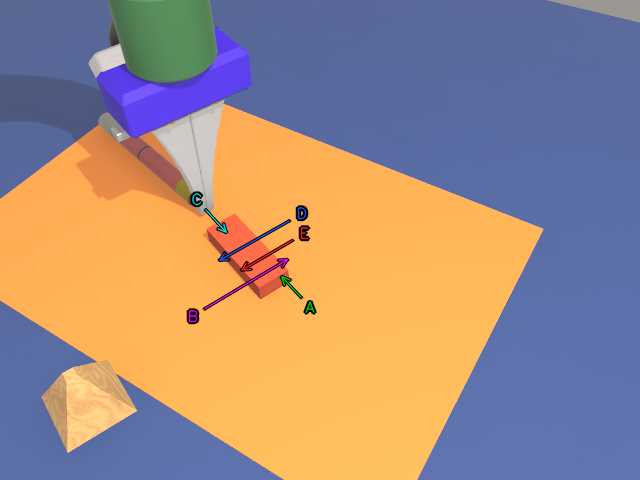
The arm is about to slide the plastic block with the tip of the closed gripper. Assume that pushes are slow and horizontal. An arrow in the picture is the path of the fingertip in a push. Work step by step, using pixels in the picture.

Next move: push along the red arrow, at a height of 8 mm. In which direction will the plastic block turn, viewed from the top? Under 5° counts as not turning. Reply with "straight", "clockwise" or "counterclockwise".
Center of mass: [247, 254]
Path: [292, 240] to [242, 269]
Looking along the push, its line passes 11 mm left of the center of mass.
Pushing on the left turns it clockwise.
Answer: clockwise
